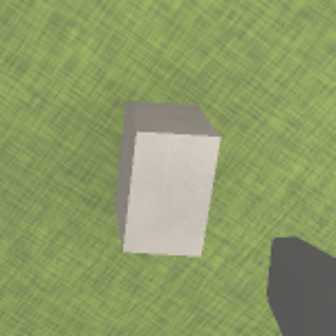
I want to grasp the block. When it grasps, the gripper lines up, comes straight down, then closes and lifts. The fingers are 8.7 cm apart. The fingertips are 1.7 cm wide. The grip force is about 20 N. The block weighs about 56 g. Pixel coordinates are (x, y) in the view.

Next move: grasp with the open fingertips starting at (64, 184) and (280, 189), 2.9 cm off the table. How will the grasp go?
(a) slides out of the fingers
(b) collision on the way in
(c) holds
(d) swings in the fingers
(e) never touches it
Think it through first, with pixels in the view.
Way in: clear.
The fingers overlap it by 0.9 cm from their tips.
Width at the pads: 3.1 cm
Once gripped, the pads press on it head-on.
Weight: about 56 g
Center of mass: (161, 175), 0.1 cm horizontally from the middle of where it's gripped
The pads can hold that.
Answer: c
